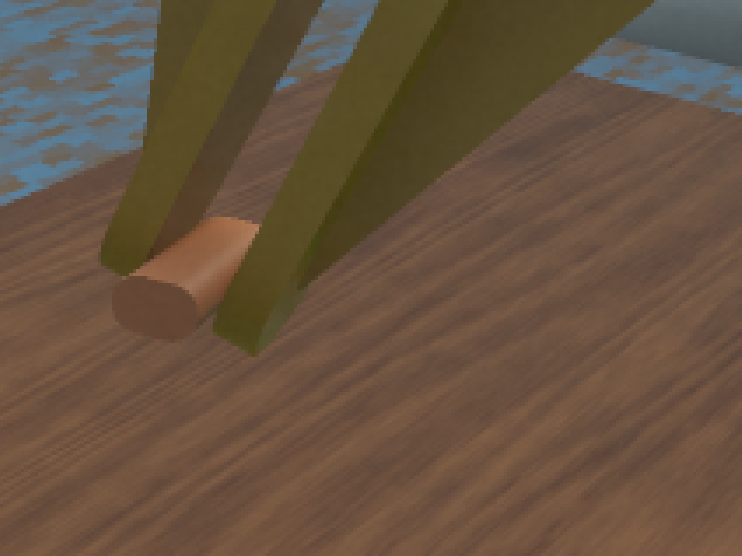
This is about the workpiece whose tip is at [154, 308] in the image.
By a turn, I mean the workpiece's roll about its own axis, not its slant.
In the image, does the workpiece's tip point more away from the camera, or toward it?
Toward

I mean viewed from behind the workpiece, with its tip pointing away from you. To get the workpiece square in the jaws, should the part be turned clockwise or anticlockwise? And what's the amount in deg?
17° anticlockwise
